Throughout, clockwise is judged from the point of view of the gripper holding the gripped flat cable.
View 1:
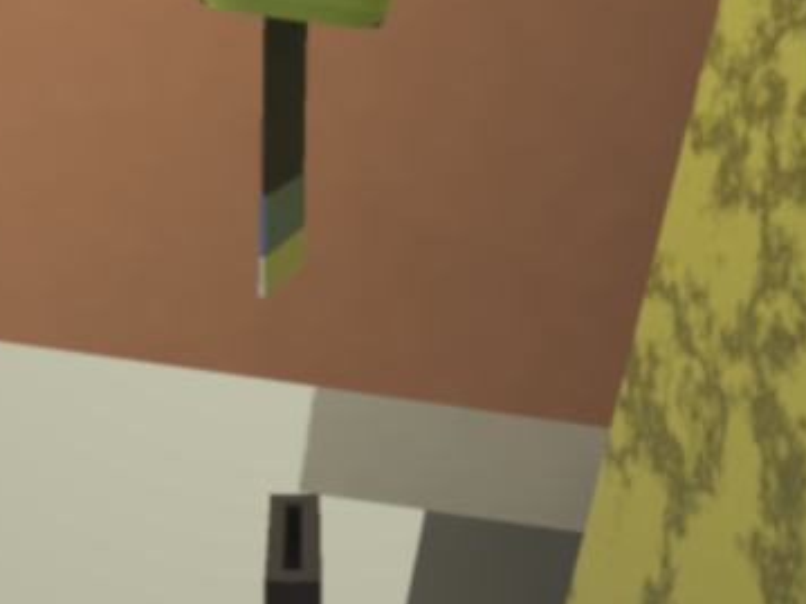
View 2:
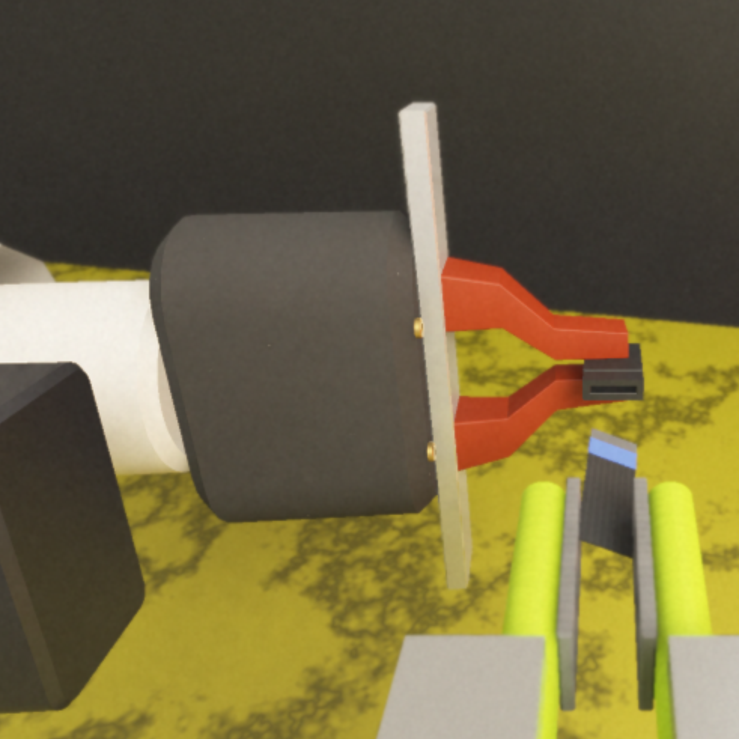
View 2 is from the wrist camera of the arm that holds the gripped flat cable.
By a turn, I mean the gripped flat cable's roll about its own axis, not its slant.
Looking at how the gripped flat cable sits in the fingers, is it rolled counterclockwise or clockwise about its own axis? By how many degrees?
21.5° clockwise
